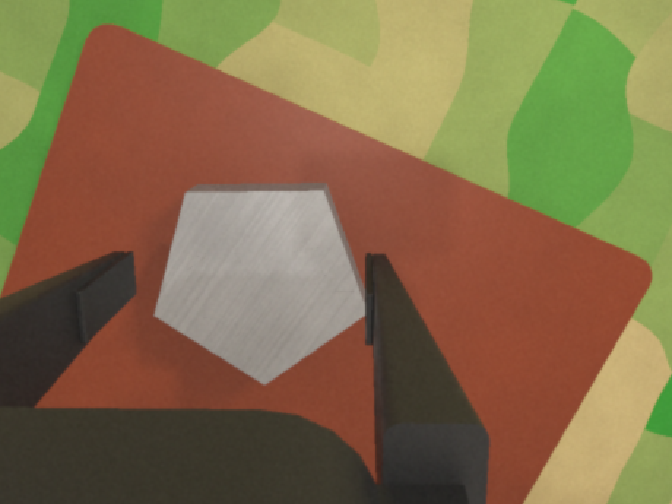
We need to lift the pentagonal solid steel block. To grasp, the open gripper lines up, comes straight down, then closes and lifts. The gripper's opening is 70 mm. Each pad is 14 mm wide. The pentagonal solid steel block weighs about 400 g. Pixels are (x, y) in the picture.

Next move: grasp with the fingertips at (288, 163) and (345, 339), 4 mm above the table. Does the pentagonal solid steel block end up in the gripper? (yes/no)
yes
